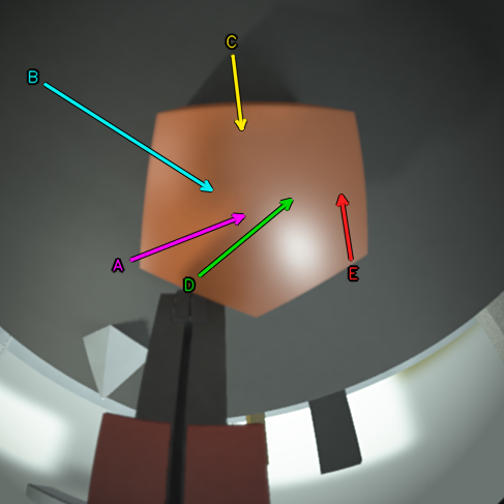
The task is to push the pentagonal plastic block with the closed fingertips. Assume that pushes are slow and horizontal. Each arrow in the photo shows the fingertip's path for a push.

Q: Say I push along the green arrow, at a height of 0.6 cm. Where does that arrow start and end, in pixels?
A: From [199, 275] to [290, 200]

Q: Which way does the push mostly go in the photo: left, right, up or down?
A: right

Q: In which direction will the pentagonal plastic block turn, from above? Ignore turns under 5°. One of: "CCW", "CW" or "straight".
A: CCW
